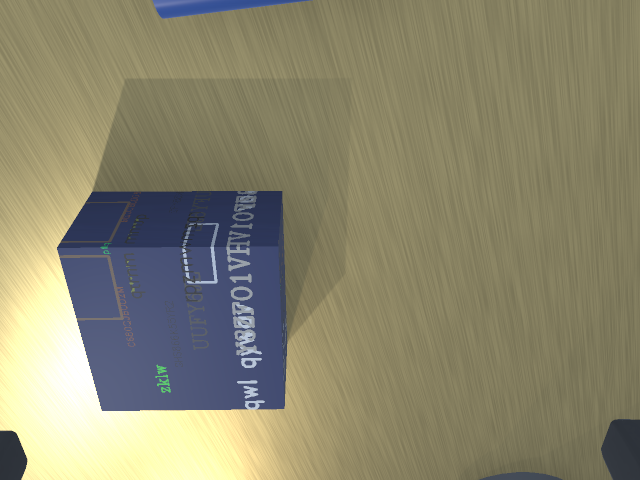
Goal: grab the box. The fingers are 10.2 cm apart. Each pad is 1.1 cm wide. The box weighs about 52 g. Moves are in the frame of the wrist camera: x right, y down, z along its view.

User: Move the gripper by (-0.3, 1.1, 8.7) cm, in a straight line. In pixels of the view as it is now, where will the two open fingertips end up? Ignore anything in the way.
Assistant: (146, 388) and (466, 382)

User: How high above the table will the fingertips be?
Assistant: 6.5 cm

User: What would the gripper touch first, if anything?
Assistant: Nothing

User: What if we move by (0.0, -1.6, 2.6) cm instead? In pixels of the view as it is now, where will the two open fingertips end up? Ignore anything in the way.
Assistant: (81, 331) and (549, 324)
